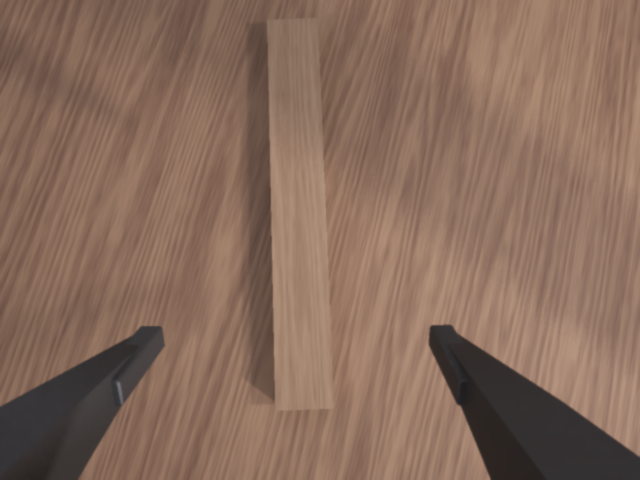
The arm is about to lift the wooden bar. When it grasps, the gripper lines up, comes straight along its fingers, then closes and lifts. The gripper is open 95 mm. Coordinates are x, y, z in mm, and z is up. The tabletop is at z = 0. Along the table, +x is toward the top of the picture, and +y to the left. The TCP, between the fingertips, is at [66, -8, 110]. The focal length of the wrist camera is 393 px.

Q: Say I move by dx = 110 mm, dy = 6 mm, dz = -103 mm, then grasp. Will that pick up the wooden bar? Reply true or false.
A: true

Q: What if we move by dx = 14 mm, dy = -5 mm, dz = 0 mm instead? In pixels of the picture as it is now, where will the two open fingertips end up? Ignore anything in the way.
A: [179, 296] and [440, 295]

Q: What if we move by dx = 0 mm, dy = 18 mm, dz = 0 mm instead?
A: [115, 336] and [379, 335]

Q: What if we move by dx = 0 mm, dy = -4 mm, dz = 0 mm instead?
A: [174, 336] and [439, 335]

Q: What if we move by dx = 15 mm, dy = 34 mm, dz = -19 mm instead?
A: [103, 295] and [332, 294]
